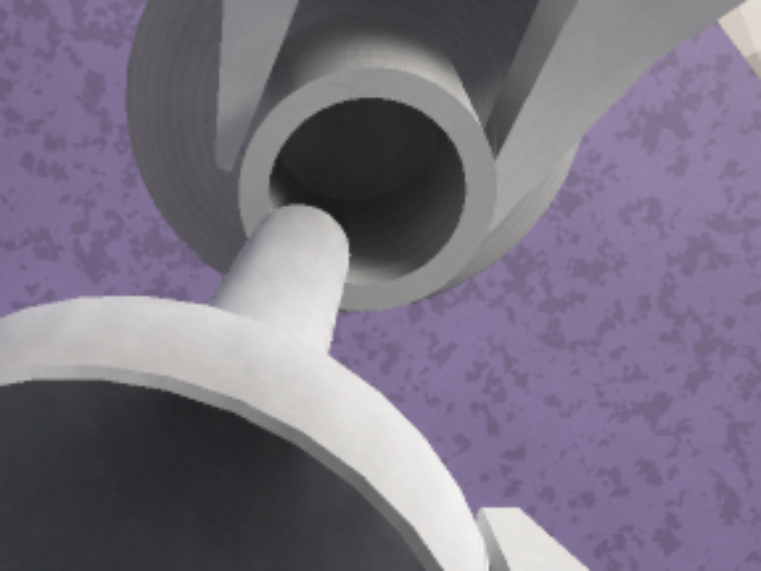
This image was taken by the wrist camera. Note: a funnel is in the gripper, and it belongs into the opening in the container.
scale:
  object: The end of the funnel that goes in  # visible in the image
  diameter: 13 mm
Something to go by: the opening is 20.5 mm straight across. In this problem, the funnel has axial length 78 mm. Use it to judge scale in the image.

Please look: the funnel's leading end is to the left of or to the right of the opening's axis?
Left
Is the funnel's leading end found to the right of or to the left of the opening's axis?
Left
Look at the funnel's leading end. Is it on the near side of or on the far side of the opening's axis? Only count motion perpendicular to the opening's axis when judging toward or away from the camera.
Far side
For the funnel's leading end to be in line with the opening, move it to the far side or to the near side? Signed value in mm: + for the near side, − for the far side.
+4
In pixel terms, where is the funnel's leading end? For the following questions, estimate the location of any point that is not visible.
(299, 252)
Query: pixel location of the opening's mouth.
(366, 193)
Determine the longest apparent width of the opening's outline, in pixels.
198 px
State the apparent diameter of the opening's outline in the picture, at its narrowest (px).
185 px
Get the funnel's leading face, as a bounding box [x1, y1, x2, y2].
[249, 204, 349, 299]
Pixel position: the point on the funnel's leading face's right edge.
(349, 250)
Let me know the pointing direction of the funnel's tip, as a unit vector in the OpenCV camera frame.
[0.27, -0.38, 0.88]
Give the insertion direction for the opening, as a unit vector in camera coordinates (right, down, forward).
[0.13, -0.39, 0.91]
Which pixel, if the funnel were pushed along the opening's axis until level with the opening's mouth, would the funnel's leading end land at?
(298, 235)
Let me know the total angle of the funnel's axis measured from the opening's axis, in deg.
8 deg
